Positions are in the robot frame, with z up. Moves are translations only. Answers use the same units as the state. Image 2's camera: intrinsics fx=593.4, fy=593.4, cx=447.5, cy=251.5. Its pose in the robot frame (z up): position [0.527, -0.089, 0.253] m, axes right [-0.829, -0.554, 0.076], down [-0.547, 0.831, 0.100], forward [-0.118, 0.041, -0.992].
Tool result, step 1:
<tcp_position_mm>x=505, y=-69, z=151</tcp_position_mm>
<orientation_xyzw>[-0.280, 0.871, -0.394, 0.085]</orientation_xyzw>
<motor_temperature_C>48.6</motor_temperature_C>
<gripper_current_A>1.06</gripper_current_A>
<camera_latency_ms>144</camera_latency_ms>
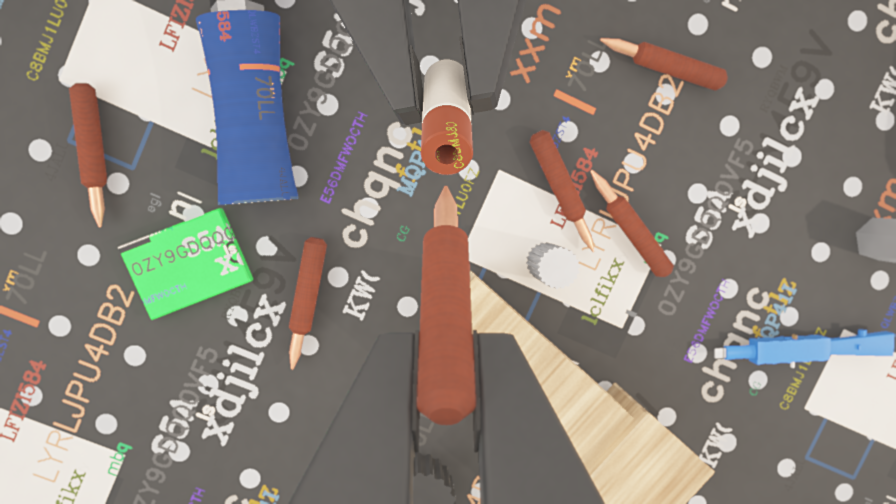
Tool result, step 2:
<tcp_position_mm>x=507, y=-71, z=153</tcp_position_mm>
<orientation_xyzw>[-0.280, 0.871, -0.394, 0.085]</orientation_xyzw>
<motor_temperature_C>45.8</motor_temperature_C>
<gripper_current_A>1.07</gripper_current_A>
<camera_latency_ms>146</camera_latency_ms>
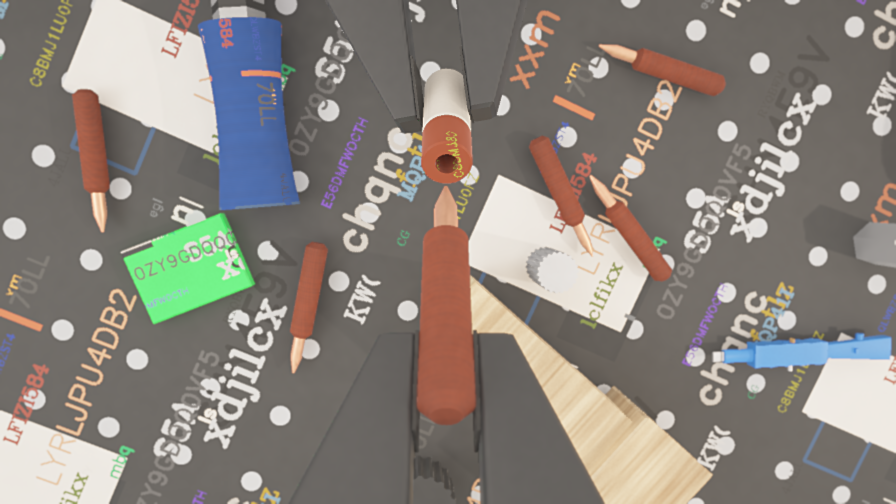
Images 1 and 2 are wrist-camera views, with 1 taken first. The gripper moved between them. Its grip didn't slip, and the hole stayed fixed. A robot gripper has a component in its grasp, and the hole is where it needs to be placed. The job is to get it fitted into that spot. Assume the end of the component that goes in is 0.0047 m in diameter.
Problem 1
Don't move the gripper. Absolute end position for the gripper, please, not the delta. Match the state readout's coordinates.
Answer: x=507, y=-71, z=153
